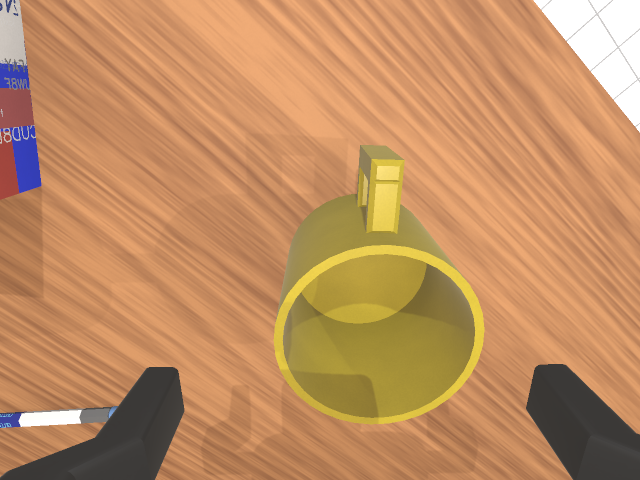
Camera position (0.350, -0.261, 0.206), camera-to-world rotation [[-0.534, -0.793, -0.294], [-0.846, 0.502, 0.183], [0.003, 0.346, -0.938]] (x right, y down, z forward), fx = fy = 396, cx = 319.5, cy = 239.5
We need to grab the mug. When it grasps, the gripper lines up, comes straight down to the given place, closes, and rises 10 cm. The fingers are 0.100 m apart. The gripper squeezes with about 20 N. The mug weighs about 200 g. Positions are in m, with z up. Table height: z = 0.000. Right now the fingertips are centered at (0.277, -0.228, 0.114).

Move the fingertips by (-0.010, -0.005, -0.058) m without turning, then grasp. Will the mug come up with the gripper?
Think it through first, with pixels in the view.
Open fingertips: (249, 305) and (481, 304)
Their height above the table: 0.056 m
Way in: clear.
The fingers overlap it by 0.021 m from their tips.
Width at the pads: 0.079 m
Once gripped, the pads press on it head-on.
Weight: about 200 g
Center of mass: (366, 278), 0.001 m horizontally from the middle of where it's gripped
The pads can hold that.
Answer: Yes
